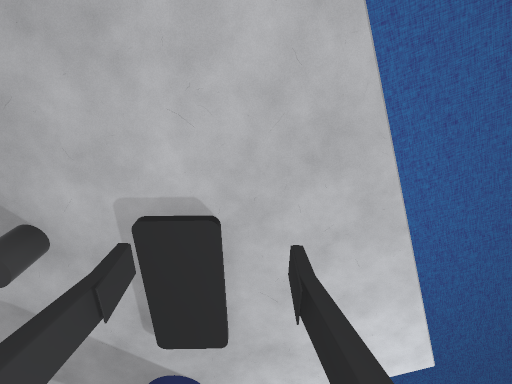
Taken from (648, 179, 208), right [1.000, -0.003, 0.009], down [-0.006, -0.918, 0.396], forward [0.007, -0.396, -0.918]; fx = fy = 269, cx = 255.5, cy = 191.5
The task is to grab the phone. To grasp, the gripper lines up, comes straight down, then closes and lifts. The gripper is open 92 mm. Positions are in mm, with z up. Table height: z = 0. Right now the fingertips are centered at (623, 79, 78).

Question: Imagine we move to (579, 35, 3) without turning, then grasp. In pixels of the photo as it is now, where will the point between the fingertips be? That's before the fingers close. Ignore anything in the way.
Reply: (178, 247)

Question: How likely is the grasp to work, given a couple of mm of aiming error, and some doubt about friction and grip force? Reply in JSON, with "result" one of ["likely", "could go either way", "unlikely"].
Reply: {"result": "likely"}

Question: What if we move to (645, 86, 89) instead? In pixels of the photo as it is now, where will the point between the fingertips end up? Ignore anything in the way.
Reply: (249, 262)

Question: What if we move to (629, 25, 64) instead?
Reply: (227, 309)
